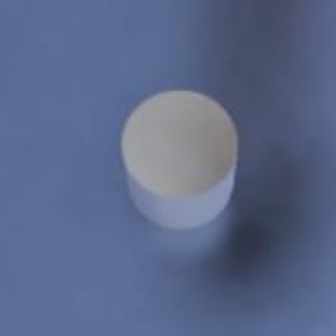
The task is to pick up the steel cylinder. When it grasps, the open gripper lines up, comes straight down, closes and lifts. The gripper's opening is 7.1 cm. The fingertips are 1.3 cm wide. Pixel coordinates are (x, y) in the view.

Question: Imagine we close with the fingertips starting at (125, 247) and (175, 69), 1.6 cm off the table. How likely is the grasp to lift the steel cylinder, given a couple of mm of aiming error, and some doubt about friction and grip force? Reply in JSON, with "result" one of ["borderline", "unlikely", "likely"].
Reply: {"result": "likely"}
